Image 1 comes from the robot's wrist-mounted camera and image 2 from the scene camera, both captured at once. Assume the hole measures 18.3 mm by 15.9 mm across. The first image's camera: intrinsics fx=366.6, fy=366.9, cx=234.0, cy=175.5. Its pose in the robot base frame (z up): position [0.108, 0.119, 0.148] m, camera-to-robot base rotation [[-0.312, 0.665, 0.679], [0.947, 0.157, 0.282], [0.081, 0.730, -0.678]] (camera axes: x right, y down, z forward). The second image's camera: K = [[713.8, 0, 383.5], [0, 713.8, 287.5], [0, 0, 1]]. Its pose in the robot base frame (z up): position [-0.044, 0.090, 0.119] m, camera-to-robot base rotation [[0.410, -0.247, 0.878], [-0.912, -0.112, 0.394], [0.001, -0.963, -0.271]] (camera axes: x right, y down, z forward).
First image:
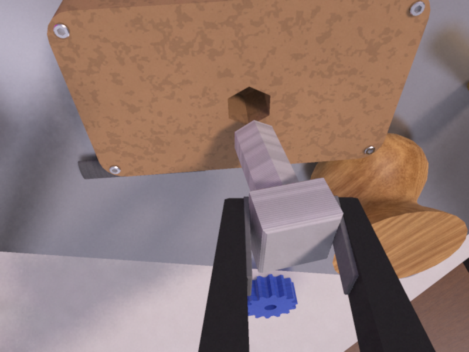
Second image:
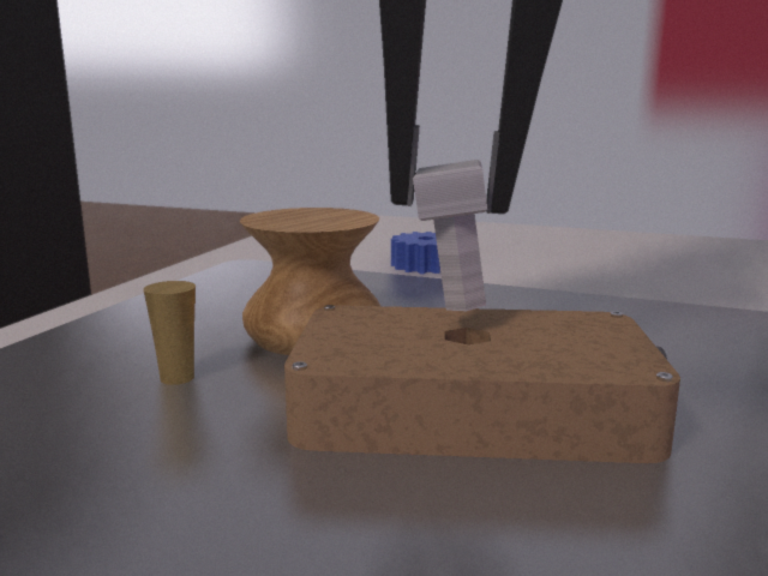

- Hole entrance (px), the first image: [249, 107]
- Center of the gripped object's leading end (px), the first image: [253, 137]
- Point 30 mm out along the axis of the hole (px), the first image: [259, 163]
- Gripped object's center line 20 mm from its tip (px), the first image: [269, 175]
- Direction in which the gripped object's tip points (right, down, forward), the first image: [-0.24, -0.71, 0.66]
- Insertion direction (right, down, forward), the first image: [-0.08, -0.73, 0.68]
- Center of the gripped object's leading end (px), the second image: [466, 304]
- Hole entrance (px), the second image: [467, 335]
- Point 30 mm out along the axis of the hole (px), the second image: [470, 252]
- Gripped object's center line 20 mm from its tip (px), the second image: [458, 249]
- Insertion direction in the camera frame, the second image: [0.00, 0.96, 0.27]
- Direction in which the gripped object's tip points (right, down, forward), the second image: [0.16, 0.96, 0.25]
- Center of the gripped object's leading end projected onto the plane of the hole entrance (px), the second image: [465, 329]
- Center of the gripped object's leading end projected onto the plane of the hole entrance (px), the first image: [250, 121]
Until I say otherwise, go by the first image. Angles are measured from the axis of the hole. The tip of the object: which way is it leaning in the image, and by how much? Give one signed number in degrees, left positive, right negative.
9°
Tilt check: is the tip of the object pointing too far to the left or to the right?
left
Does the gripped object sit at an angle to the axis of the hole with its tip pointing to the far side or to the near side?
Near side
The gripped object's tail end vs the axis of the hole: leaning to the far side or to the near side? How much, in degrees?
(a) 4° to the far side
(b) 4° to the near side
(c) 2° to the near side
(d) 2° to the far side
d
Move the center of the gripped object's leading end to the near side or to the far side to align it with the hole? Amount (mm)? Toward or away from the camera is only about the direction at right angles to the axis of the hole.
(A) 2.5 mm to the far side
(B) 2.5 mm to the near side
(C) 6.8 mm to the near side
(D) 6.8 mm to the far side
C
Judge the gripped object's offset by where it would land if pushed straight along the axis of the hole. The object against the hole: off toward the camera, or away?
away
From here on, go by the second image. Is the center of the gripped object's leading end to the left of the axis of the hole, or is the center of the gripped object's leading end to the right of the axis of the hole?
Left
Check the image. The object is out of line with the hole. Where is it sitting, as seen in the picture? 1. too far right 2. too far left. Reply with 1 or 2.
2
